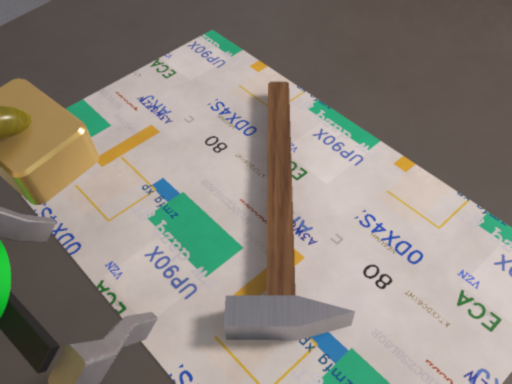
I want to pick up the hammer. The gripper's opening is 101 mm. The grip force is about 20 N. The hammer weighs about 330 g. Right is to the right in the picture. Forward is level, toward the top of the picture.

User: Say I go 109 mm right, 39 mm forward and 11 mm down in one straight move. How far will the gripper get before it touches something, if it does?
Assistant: All the way
